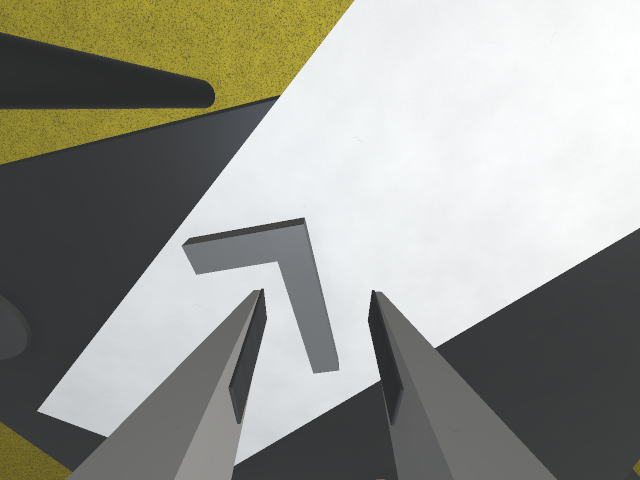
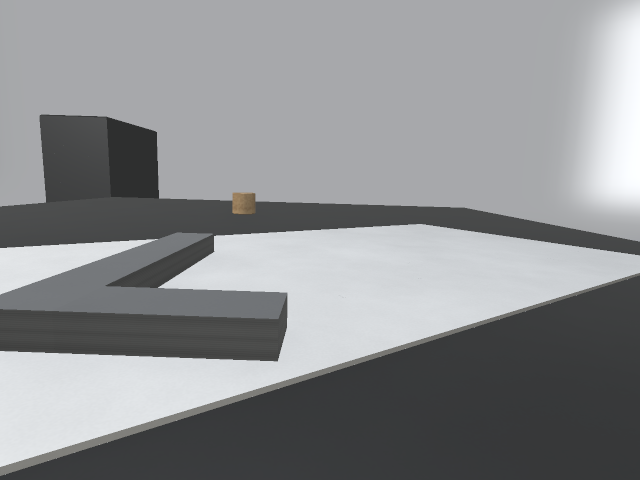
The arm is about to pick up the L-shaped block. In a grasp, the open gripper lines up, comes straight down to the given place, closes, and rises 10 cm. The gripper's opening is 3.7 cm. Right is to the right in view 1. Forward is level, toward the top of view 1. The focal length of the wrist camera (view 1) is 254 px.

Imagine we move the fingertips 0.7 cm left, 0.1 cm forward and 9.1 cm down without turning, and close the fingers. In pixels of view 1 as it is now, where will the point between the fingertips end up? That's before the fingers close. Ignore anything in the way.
[308, 210]

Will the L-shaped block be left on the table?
Yes.

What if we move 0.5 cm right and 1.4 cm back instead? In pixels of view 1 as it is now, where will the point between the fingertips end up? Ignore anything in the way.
[331, 332]

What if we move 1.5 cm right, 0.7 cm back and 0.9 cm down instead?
[355, 302]

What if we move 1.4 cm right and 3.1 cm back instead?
[352, 361]

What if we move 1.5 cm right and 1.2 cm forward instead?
[362, 276]

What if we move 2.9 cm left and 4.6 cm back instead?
[253, 384]

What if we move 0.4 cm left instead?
[307, 304]
